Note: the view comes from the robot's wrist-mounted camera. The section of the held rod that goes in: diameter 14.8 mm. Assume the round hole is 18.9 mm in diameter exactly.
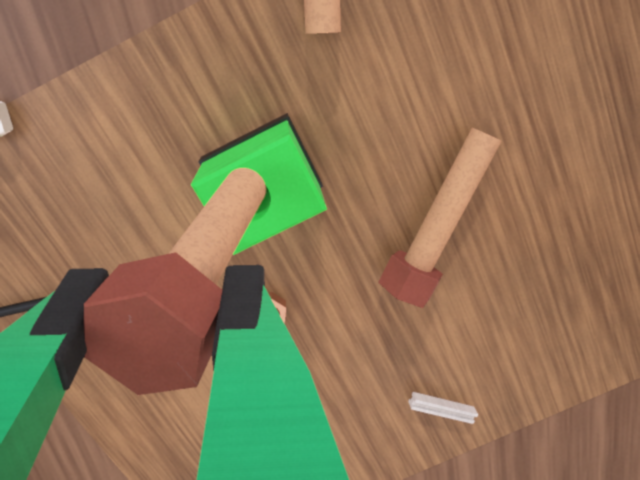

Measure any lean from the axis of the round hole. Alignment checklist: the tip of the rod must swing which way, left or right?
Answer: left

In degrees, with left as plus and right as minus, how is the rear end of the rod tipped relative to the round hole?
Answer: +10°

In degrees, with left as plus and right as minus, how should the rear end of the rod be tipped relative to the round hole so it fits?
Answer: -10°

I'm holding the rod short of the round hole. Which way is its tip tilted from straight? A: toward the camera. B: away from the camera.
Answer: A

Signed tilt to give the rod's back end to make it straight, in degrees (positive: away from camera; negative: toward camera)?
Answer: -10°

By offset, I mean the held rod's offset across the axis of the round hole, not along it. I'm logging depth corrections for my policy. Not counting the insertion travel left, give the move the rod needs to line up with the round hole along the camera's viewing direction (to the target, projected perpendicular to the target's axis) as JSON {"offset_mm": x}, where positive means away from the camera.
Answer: {"offset_mm": 9.2}
